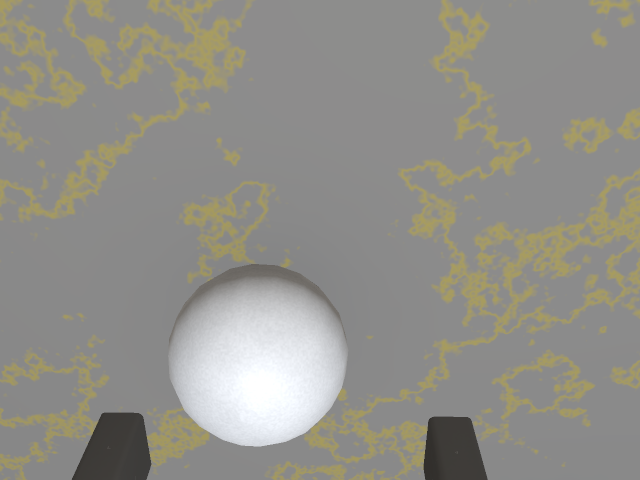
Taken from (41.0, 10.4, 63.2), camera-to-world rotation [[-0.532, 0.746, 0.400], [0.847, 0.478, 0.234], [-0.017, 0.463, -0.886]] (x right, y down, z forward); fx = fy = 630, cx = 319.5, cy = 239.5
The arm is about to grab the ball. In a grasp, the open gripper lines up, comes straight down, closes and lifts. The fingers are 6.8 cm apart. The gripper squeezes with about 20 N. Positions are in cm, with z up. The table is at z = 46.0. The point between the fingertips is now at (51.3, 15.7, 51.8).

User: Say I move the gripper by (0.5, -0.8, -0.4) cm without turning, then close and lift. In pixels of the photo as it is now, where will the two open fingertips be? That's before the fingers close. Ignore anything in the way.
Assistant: (115, 426) and (385, 429)

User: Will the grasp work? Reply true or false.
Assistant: false

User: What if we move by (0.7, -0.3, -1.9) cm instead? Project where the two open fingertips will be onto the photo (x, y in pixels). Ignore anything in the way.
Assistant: (144, 400) and (391, 403)

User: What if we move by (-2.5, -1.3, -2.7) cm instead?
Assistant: (169, 283) and (427, 285)
